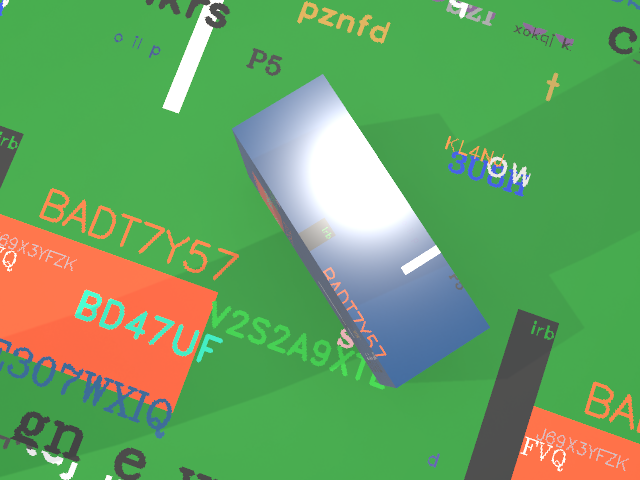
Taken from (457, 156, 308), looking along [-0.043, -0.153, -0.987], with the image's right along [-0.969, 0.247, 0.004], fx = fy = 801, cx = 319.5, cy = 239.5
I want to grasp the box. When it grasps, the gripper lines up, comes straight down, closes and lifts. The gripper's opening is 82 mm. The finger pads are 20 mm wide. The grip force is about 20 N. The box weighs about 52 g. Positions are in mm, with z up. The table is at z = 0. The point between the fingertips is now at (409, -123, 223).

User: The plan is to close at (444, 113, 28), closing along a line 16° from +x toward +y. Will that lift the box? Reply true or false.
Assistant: true
